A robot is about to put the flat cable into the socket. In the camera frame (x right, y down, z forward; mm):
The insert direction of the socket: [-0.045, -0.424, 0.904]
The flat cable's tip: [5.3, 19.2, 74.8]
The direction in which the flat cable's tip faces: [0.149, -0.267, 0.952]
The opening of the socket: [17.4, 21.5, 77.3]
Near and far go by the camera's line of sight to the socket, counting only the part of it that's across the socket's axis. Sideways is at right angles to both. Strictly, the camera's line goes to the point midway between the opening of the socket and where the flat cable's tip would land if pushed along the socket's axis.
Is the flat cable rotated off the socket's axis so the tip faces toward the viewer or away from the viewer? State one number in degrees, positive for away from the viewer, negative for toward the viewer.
12.1

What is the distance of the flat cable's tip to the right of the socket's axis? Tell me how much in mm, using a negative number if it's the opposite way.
-10.9

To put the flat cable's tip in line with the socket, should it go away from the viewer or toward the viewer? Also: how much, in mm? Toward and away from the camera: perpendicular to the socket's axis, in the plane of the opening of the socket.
6.2 mm away

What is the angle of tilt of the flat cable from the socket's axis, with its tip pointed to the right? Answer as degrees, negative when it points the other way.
8.2
